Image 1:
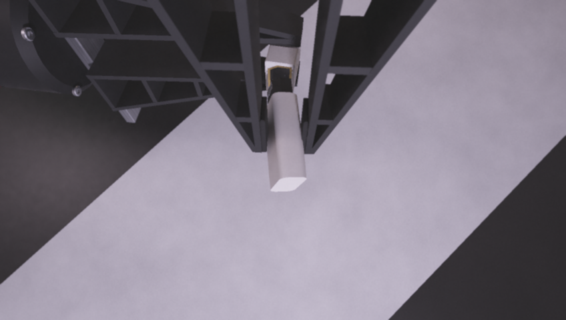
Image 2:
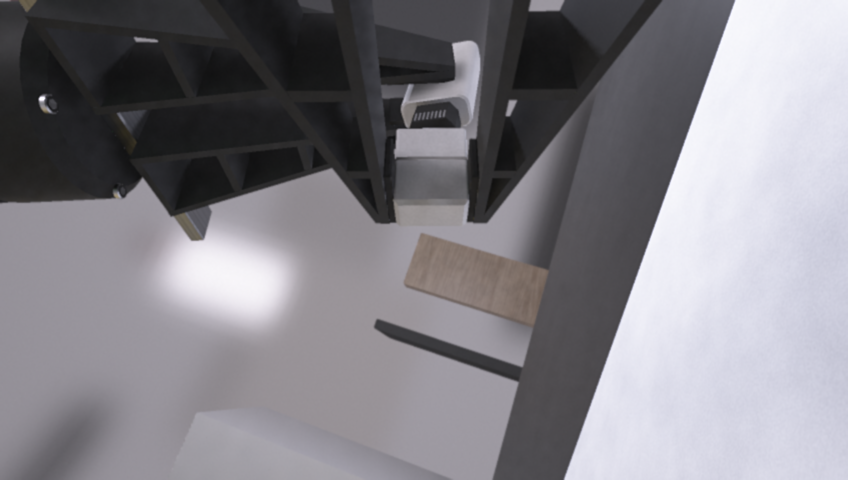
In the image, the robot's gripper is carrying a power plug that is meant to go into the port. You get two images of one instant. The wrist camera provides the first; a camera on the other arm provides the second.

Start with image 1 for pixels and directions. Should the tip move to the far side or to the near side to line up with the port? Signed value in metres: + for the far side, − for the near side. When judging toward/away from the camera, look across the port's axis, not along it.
-0.0002
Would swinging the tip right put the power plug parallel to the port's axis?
yes
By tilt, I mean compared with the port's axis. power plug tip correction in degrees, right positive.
16
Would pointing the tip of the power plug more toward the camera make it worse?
Yes
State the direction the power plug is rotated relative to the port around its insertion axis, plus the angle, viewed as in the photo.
clockwise, 14°
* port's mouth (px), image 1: (279, 79)
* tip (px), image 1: (278, 86)
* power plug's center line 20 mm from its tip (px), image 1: (282, 128)
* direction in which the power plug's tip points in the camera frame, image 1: [-0.09, -0.94, 0.33]
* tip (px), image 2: (431, 131)
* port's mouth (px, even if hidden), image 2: (431, 142)
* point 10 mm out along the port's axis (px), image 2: (431, 115)
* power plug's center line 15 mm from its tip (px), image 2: (438, 103)
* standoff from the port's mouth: 0.0041 m
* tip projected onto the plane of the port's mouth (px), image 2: (431, 142)
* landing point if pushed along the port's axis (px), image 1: (279, 79)
